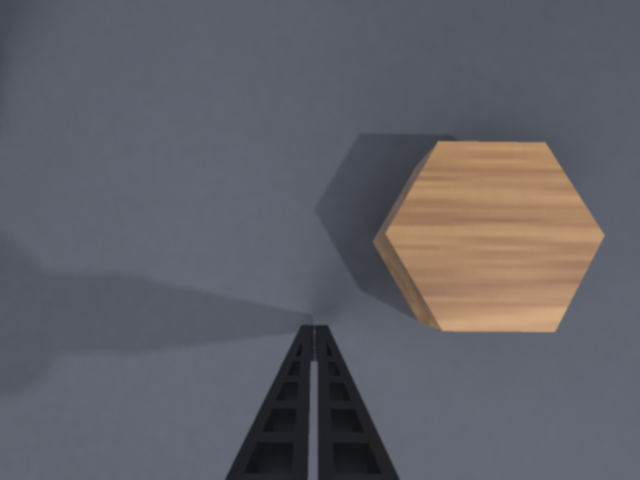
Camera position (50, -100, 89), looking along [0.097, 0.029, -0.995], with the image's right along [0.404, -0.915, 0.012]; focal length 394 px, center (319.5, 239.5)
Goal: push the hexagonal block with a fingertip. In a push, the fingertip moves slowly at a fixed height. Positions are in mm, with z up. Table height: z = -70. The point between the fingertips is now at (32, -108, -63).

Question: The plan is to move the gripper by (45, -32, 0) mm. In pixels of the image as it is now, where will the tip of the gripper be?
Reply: (437, 257)

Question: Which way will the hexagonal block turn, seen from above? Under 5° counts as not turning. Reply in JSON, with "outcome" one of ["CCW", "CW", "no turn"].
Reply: {"outcome": "no turn"}

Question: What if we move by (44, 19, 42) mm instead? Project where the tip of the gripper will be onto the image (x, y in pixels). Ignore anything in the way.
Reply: (316, 180)

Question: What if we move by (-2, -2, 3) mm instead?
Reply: (316, 340)

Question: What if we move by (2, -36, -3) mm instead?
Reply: (402, 362)

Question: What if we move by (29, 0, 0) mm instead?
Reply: (344, 262)
